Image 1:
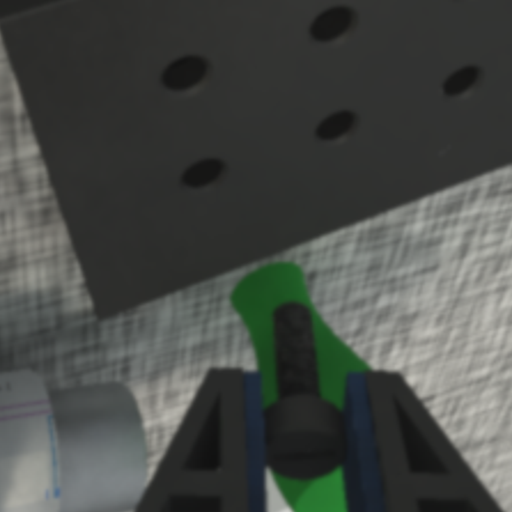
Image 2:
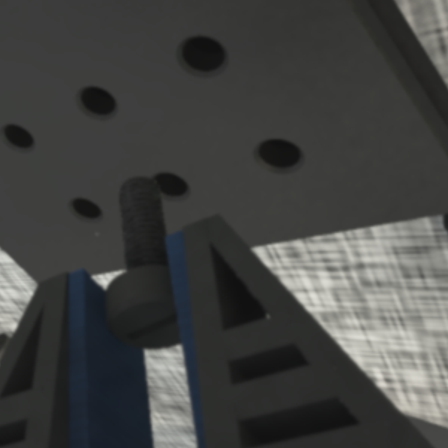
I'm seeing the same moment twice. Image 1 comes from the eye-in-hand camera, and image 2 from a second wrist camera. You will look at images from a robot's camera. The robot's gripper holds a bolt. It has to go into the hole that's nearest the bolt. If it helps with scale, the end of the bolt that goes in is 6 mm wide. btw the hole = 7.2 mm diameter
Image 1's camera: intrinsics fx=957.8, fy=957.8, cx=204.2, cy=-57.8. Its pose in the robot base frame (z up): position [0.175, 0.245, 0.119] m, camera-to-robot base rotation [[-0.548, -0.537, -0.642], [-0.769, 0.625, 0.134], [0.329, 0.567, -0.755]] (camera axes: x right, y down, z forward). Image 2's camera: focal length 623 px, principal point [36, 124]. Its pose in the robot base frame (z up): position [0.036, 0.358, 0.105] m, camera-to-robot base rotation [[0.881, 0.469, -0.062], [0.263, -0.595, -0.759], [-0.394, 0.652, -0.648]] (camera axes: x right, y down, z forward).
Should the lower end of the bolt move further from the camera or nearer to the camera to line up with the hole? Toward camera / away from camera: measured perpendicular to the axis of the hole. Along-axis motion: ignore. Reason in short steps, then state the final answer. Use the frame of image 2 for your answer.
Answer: Image 2: tip at [139, 189], hole at [202, 57]
Image 1: tip at [291, 314], hole at [204, 176]
Let g be the gap along the axis, d the offset away from image 2's camera, and s the offset to the right in image 2
s ≈ -1.6 mm
In image 2 it looks 20.5 mm out along the axis: 0.61 g + 0.79 d + 0.01 s = 20.5
In image 1 it looks 23.2 mm out along the axis: 0.8 g - 0.31 d - 0.51 s = 23.2
Solving: g = 29.3 mm, d = 3.4 mm
Answer: nearer

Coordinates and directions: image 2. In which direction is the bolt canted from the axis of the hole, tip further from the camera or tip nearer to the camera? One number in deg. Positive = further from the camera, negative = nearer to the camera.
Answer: 8

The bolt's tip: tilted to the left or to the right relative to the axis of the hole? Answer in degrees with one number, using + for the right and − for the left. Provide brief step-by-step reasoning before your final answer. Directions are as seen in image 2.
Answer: Tip at [139, 189]
20 mm back along its center line: [153, 311]
If it were straight, that would be at [92, 306]
The difference has a component of 58.6 px to the right
At about 8.5 px/mm, that's 58.6 / 8.5 = 6.9 mm
Its back end leans asin(6.9 / 20) = 20° that way, so its tip points to the left
Answer: -20

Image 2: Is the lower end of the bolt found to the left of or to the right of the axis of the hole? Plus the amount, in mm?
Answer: left, 1.6 mm
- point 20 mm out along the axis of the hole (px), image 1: [246, 274]
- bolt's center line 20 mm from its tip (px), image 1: [302, 441]
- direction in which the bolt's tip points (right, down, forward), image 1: [0.01, -0.47, 0.88]
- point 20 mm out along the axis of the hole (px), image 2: [172, 135]
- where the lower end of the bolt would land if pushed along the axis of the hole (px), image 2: [187, 68]
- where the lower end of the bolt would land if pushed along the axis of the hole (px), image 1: [223, 166]
